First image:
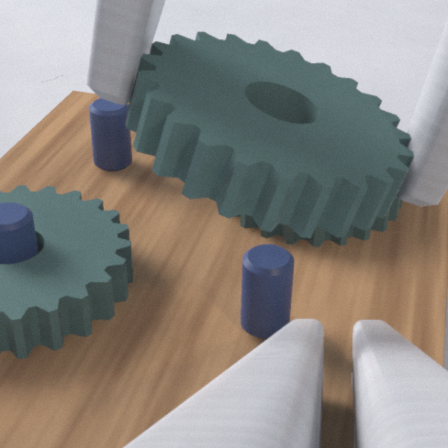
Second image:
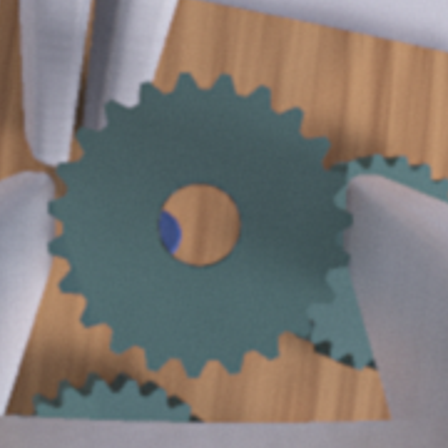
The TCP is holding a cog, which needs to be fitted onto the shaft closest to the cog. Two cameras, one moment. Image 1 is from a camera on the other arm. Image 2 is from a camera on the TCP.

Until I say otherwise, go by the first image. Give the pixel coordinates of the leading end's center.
(264, 149)
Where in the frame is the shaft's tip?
(268, 256)
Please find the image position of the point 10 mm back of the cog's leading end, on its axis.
(281, 105)
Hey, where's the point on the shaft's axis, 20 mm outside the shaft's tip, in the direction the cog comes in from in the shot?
(273, 176)
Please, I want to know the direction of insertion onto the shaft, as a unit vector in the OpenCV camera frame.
[-0.08, 0.83, 0.55]
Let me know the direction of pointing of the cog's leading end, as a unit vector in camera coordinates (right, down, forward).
[-0.34, 0.77, 0.53]
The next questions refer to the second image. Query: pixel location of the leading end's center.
(199, 224)
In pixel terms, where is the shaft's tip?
(157, 235)
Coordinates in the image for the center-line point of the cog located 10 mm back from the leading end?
(199, 225)
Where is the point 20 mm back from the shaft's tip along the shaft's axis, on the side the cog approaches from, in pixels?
(180, 237)
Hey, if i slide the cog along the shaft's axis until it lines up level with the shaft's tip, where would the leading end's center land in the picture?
(165, 223)
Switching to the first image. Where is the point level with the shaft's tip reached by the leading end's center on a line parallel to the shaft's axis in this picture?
(259, 262)
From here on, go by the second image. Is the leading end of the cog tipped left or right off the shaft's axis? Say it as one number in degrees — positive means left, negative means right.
-16
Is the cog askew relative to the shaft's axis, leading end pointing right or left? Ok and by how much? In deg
16° right
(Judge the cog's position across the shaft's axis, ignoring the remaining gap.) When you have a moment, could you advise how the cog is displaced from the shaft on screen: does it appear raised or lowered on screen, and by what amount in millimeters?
Raised, 2 mm
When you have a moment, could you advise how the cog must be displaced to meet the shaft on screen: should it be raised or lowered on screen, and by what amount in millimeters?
Lowered, 2 mm
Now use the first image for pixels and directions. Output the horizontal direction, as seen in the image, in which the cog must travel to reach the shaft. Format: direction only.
right
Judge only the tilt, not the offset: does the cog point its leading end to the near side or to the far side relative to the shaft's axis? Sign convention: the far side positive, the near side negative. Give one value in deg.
1
